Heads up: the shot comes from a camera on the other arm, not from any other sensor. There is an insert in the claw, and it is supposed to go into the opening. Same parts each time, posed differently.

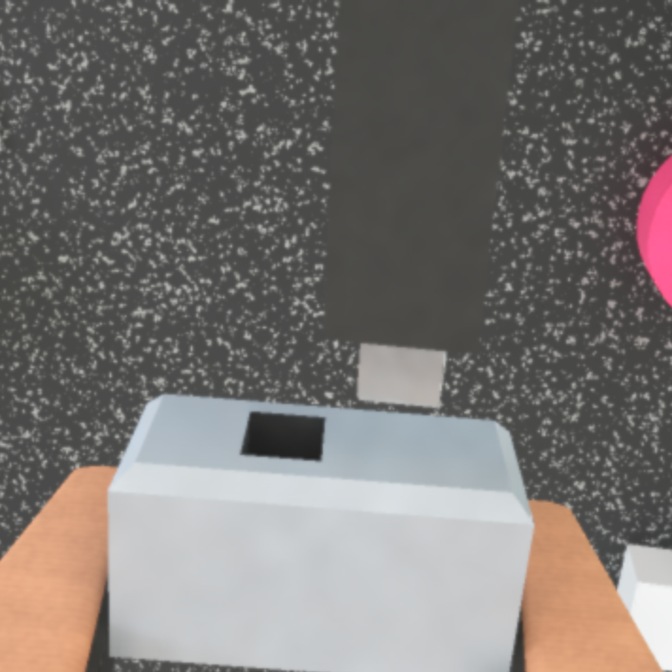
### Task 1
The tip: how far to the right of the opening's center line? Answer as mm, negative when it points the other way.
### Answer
8.7
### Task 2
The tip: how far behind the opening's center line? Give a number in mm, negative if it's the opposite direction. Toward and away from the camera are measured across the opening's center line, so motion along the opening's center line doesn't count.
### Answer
-1.9
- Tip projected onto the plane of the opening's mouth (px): (395, 454)
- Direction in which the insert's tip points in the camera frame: [-0.05, 0.88, 0.48]

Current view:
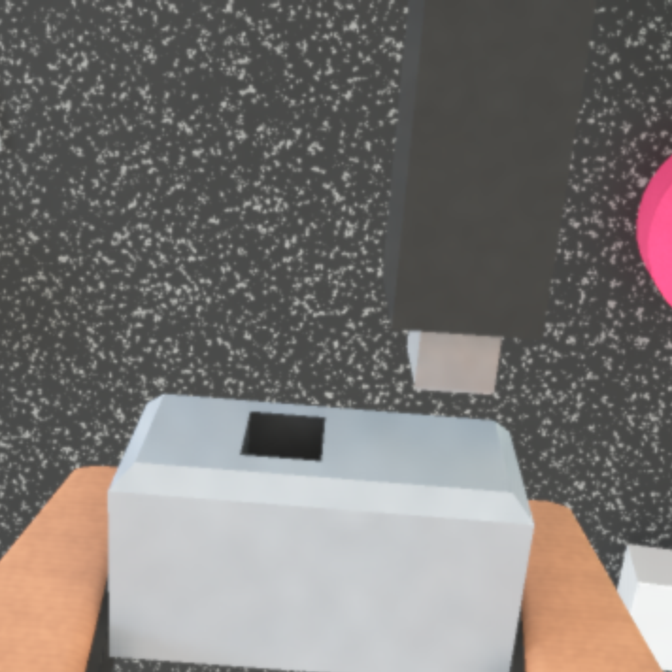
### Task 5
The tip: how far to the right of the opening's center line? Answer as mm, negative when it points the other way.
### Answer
12.2
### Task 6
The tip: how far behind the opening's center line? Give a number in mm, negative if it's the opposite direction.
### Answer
1.1
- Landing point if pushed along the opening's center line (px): (439, 444)
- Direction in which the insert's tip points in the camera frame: [-0.08, 0.89, 0.45]

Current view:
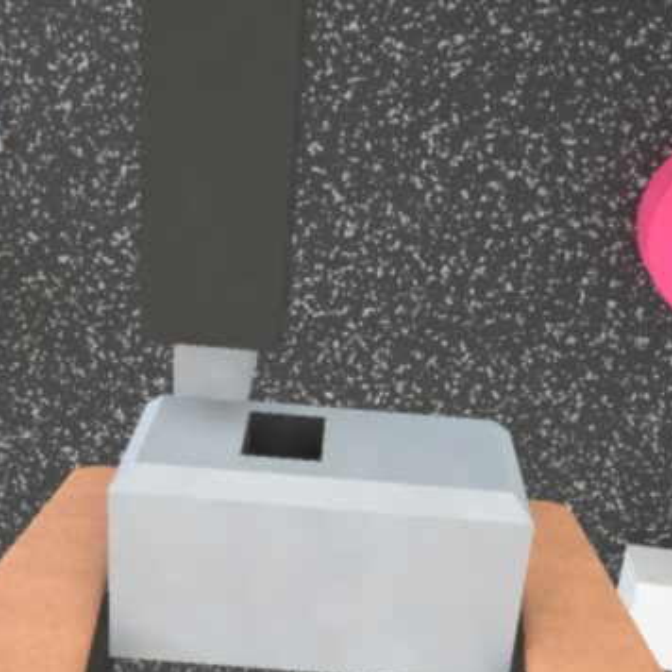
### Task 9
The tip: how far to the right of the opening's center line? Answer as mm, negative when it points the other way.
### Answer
-5.6
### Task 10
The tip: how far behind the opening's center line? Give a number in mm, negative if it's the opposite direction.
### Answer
6.8
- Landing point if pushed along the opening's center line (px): (215, 399)
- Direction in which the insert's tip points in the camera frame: [-0.09, 0.89, 0.45]

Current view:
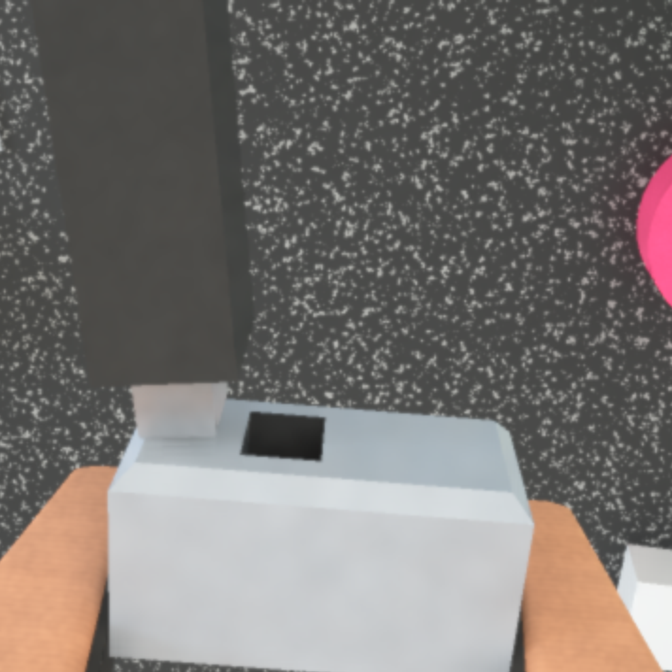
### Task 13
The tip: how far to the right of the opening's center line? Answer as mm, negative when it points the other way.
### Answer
-7.8
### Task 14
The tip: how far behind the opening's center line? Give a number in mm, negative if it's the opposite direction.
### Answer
1.1
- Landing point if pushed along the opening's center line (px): (185, 425)
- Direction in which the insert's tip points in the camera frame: [0.05, 0.89, 0.45]

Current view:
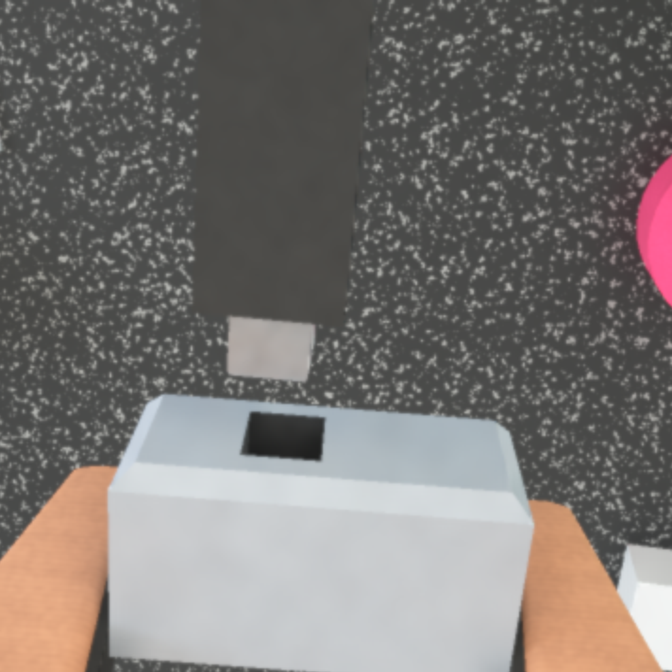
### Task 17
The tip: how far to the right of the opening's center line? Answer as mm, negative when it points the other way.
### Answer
-1.3
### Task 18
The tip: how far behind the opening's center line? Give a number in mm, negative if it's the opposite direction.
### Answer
0.6
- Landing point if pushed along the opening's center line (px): (268, 431)
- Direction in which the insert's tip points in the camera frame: [-0.09, 0.89, 0.45]

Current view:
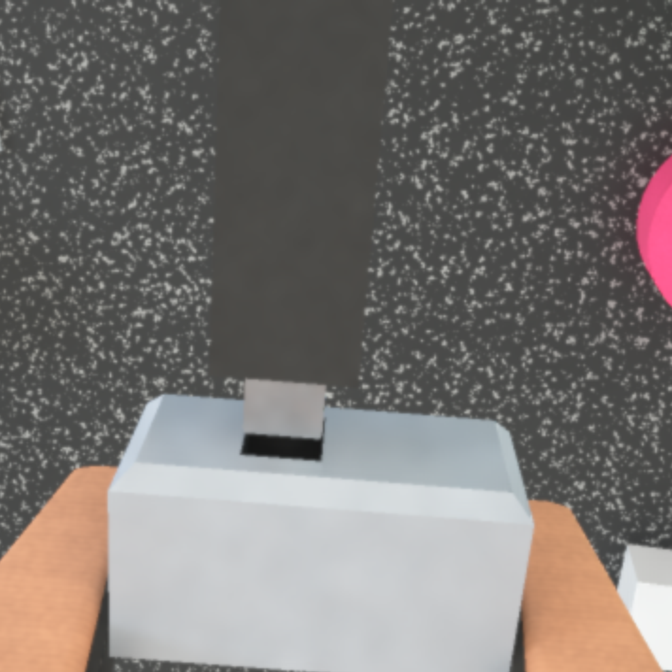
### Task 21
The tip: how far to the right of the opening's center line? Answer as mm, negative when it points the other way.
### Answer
0.0
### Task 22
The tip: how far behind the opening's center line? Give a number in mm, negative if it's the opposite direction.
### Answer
0.0
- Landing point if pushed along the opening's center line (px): (284, 435)
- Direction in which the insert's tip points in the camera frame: [-0.08, 0.89, 0.45]

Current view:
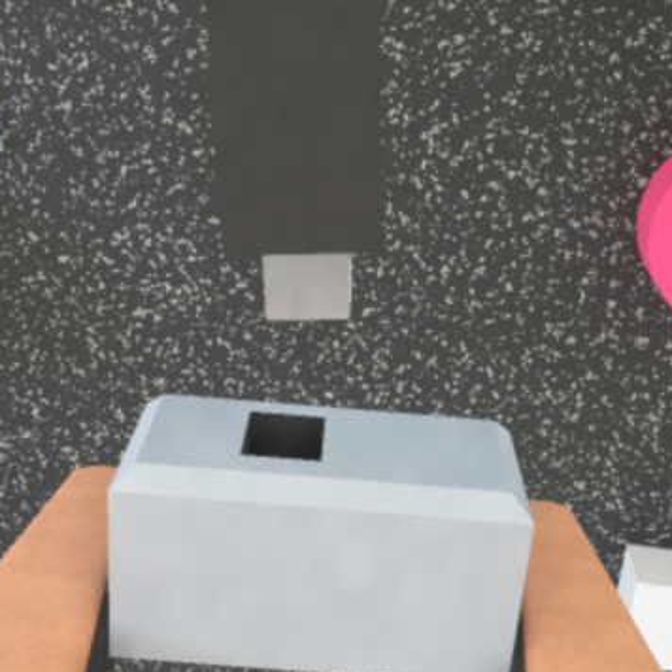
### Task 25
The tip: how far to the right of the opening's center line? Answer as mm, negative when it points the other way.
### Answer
1.3
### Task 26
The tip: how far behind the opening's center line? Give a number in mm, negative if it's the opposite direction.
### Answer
-1.1
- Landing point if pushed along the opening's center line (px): (301, 442)
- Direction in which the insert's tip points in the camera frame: [0.03, 0.89, 0.45]

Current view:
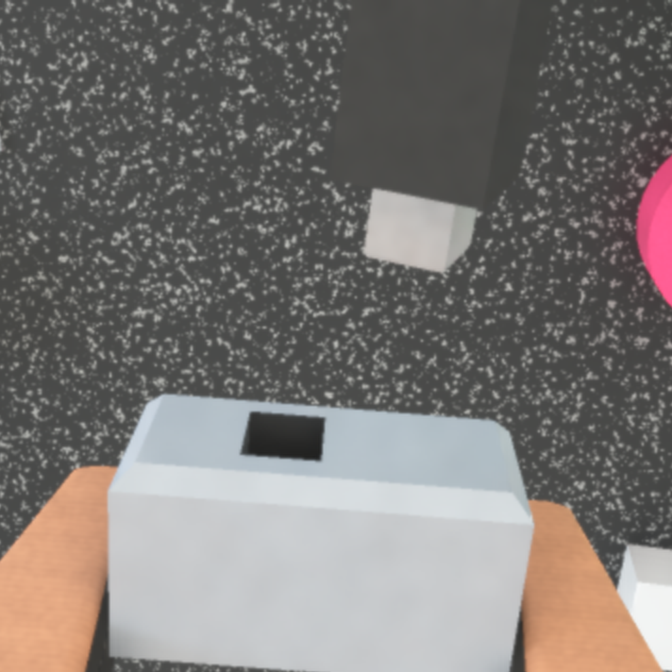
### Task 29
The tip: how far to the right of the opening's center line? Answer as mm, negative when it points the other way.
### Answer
8.9
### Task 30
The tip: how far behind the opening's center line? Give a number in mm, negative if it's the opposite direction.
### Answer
0.6
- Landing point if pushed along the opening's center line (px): (397, 441)
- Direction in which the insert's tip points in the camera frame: [-0.13, 0.88, 0.45]
